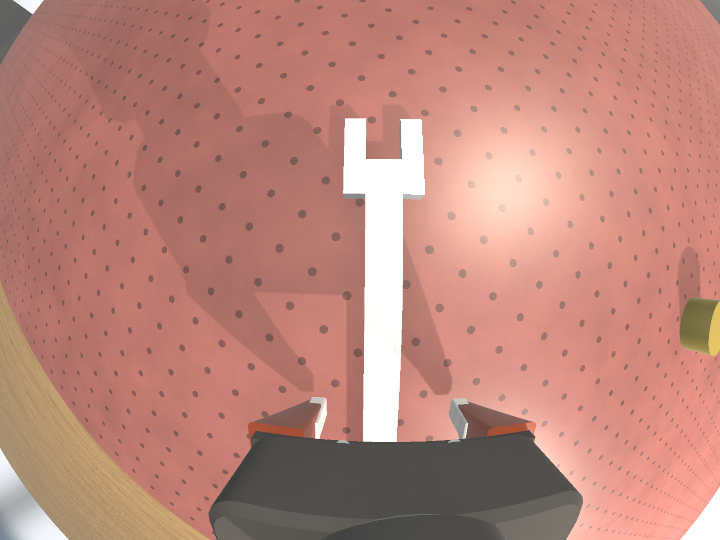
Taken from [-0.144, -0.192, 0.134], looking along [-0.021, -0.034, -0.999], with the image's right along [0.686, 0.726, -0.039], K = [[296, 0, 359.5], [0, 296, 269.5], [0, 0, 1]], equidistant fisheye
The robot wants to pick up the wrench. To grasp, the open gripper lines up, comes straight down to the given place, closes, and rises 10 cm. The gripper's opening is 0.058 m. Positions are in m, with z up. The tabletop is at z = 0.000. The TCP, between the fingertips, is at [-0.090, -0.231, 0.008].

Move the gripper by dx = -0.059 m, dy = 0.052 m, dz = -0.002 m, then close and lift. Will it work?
Yes.
